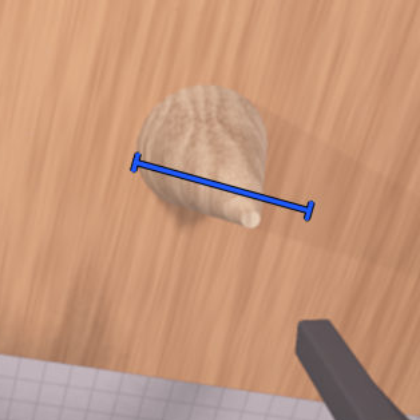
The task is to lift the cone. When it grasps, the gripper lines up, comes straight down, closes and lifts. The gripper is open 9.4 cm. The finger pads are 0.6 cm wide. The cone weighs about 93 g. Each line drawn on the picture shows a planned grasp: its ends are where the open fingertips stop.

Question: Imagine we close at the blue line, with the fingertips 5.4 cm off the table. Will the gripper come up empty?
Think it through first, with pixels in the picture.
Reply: Open fingertips: (135, 162) and (309, 210)
Way in: clear.
The fingers overlap it by 3.9 cm from their tips.
Width at the pads: 3.5 cm
Once gripped, the pads press on it about 20° from head-on.
Weight: about 93 g
Center of mass: (212, 165), 0.1 cm horizontally from the middle of where it's gripped
The pads can hold that.
Answer: No
